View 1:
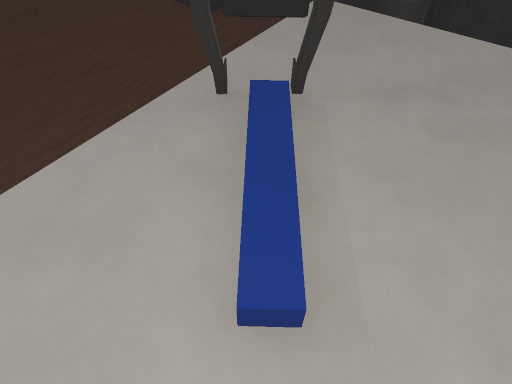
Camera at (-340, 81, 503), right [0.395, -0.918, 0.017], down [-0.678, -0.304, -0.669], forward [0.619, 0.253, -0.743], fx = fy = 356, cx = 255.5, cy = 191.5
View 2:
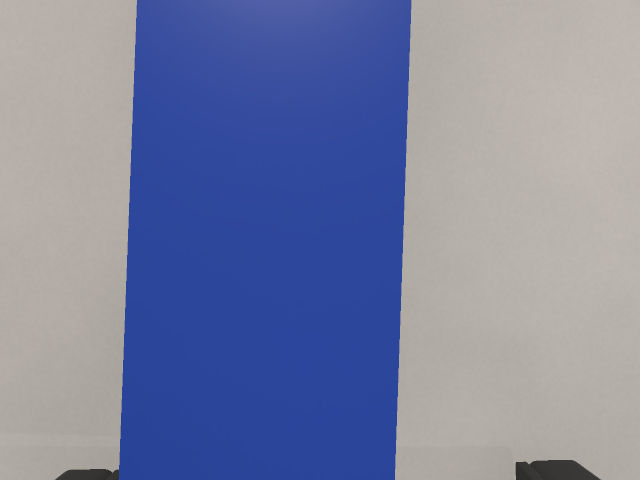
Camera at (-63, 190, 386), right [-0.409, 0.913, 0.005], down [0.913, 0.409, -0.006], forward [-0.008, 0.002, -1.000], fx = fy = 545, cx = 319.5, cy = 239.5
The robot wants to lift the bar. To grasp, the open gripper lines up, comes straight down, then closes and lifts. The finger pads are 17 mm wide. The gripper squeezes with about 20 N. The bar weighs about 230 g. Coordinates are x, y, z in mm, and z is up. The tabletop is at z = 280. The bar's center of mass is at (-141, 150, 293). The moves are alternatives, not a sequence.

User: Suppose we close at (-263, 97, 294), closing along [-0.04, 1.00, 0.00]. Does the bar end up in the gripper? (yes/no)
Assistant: no

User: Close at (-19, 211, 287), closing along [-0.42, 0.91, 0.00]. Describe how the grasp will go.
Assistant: The fingers miss it, and close on air.

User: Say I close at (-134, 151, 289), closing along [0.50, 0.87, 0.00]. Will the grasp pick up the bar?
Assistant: No

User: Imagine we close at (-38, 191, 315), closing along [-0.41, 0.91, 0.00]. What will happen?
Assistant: The fingers miss it, and close on air.

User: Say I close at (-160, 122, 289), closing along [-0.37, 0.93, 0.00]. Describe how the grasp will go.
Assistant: A finger hits the bar on the way in.

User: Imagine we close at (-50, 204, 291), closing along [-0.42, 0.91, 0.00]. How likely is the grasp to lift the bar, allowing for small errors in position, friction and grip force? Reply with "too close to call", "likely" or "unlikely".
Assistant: too close to call
